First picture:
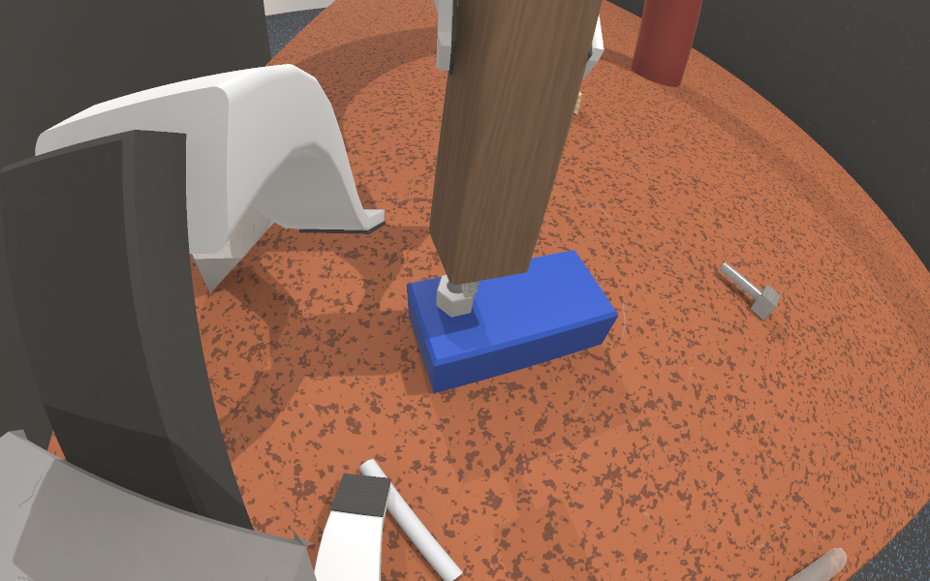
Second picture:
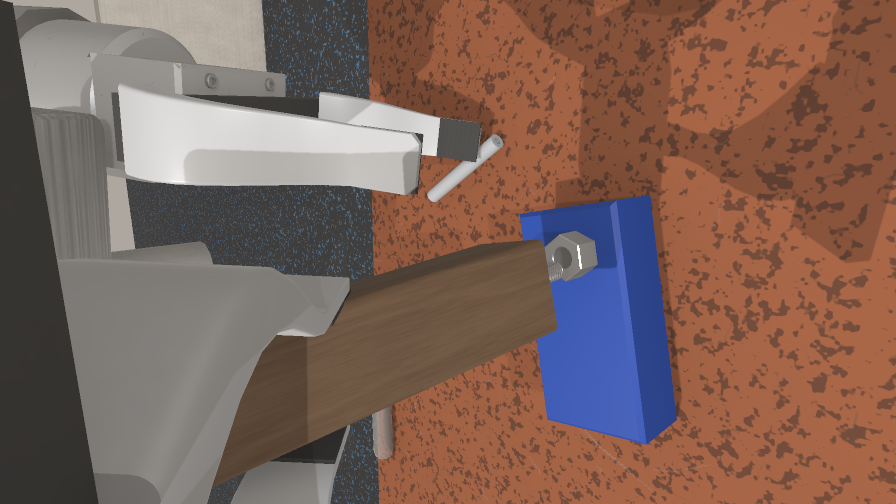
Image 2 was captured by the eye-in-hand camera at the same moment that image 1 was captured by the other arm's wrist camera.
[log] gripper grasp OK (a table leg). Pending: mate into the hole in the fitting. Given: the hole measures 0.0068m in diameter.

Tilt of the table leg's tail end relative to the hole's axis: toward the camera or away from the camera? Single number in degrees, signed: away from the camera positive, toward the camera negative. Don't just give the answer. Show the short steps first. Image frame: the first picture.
Leading end at [469, 288]
50 mm back along its center line: [493, 170]
If it were straight, that would be at [483, 169]
The difference has a component of 0.5 px away from the camera
At about 1.94 px/mm, that's 0.5 / 1.94 = 0.3 mm
Its tail end leans asin(0.3 / 50) = 0° that way
Answer: 0
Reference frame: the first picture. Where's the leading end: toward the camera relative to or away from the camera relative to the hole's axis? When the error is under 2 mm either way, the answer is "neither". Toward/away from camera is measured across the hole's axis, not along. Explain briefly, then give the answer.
The first picture: leading end at [469, 288], hole at [456, 285]
The second picture: leading end at [556, 270], hole at [561, 258]
Let g be the gap along the axis, d the offset away from the first picture's camera, and s the offset to the right in the first picture
s ≈ 4.6 mm
In the first picture it looks -0.6 mm out along the axis: 0.65 g + 0.76 d - 0.02 s = -0.6
In the second picture it looks 2.7 mm out along the axis: 0.6 g - 0.67 d + 0.43 s = 2.7
Solving: g = 0.2 mm, d = -0.9 mm
Answer: neither
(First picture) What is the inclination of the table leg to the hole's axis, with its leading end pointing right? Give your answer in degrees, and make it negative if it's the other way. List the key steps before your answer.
Leading end at [469, 288]
50 mm back along its center line: [493, 170]
If it were straight, that would be at [483, 169]
The difference has a component of 10.1 px right
At about 3.66 px/mm, that's 10.1 / 3.66 = 2.8 mm
Its tail end leans asin(2.8 / 50) = 3° that way, so its leading end points left
Answer: -3
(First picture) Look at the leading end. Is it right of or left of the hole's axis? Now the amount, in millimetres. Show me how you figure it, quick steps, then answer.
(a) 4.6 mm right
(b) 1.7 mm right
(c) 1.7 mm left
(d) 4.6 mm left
Leading end at [469, 288], hole at [456, 285]
Gap along the axis ≈ 0.3 mm
Pushed straight in, it lands at [469, 288]
Its miss has a component of 12.7 px right
Scale that way ≈ 2.78 px/mm
Offset = 12.7 / 2.78 = 4.6 mm
Answer: a
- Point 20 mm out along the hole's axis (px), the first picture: [460, 245]
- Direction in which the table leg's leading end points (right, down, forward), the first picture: [-0.12, 0.64, 0.76]
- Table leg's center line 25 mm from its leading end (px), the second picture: [503, 290]
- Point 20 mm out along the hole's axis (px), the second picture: [520, 268]
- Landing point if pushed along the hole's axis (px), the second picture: [556, 270]
